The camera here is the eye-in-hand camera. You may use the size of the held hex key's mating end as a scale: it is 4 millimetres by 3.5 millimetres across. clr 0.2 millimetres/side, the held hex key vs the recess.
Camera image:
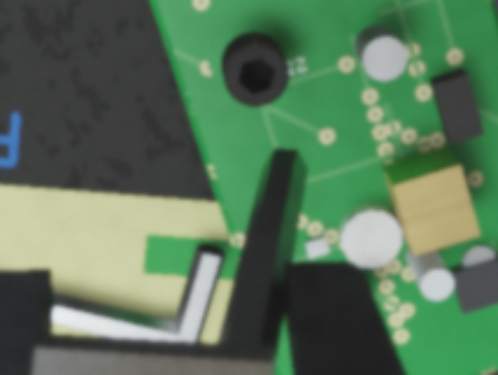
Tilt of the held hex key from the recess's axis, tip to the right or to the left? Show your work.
Tip at (285, 166)
30 mm back along its center line: (250, 332)
If it were straight, that would be at (336, 324)
The difference has a component of 85.0 px to the left
At about 15.42 px/mm, that's 85.0 / 15.42 = 5.5 mm
Its rear end leans asin(5.5 / 30) = 11° that way, so its tip points to the right
Final answer: right
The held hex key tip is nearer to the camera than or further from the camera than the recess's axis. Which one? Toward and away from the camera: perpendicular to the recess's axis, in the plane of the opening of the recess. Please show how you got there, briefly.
Tip at (285, 166), recess at (256, 76)
Gap along the axis ≈ 33.1 mm
Pushed straight in, it lands at (254, 68)
Its miss has a component of 8.4 px nearer to the camera
Scale that way ≈ 8.37 px/mm
Offset = 8.4 / 8.37 = 1.0 mm
Final answer: nearer
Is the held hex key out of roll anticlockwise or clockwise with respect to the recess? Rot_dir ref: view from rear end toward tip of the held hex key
clockwise
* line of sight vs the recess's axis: 16 degrees
